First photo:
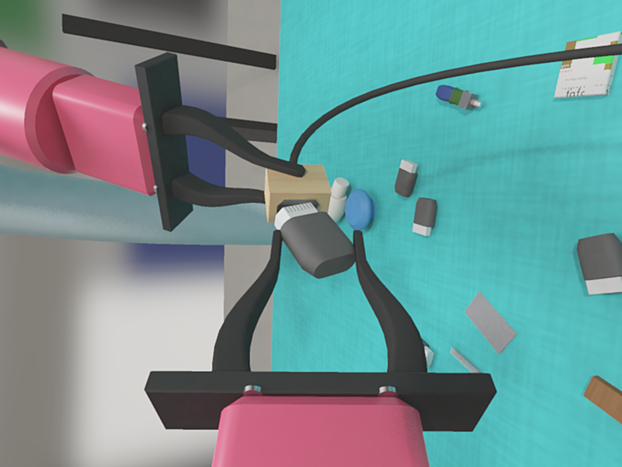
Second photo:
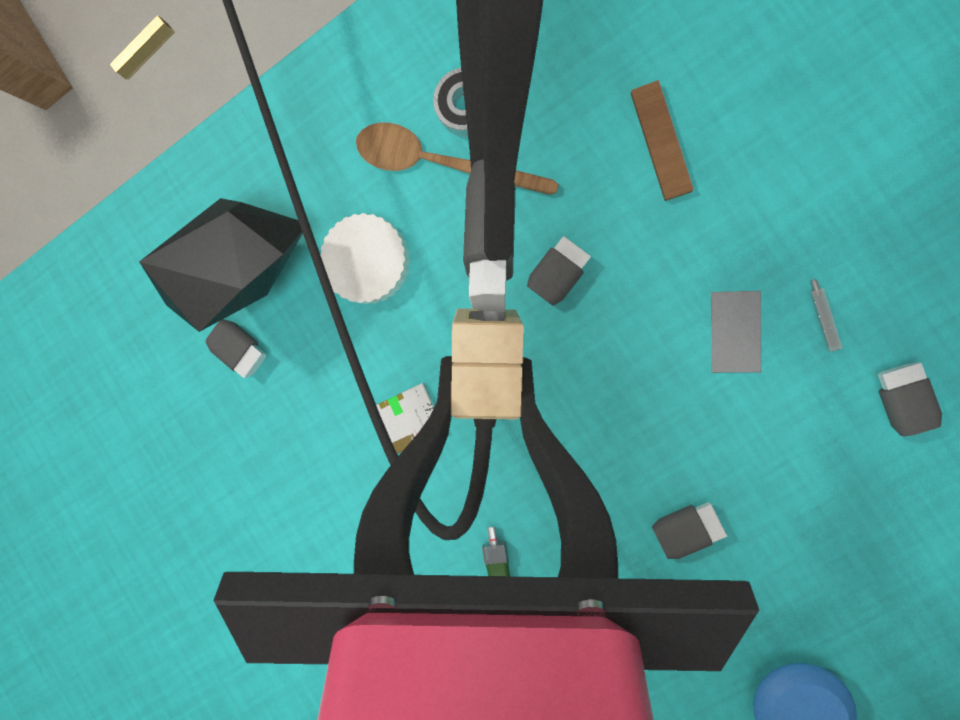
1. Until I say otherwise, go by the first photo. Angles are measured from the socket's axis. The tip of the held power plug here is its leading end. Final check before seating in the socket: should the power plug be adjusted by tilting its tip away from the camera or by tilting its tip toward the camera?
It should be adjusted by tilting its tip 6.2° away from the camera.

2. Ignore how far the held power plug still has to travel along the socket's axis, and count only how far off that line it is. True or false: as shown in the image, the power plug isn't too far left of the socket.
False

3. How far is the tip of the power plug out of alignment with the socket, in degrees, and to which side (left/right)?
19.5 degrees, left

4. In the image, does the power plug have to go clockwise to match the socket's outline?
No.
